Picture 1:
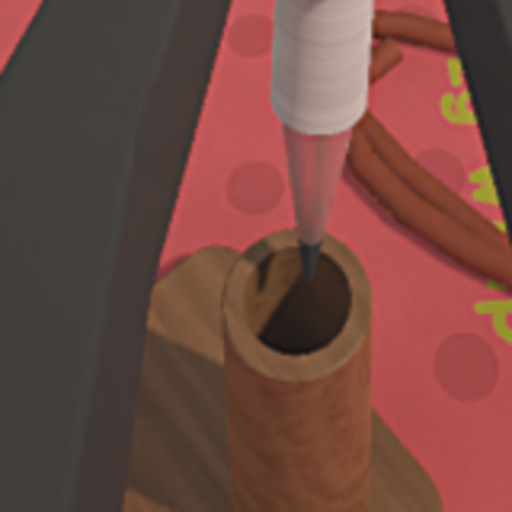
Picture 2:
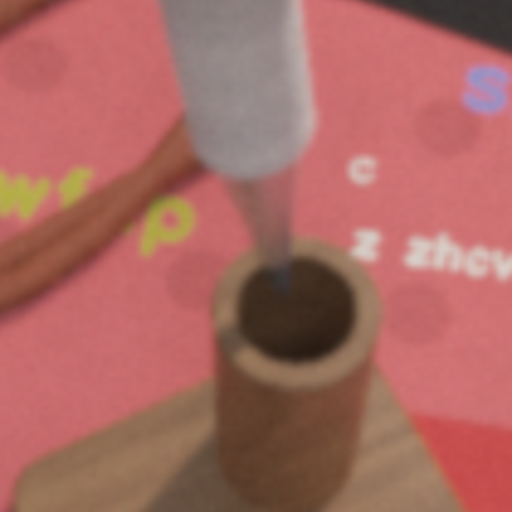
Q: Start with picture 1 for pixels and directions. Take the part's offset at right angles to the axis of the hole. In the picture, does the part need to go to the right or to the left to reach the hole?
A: It needs to go to the left.

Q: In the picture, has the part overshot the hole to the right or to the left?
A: It has overshot to the right.

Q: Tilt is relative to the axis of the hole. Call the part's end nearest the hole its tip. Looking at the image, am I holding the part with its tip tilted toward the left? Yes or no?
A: Yes

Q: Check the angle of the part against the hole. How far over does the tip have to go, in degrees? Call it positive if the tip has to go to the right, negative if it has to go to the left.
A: +3°

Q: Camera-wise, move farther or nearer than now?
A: Nearer

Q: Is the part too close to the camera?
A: No.

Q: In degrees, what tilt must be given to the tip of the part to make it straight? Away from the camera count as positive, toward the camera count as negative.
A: +8°
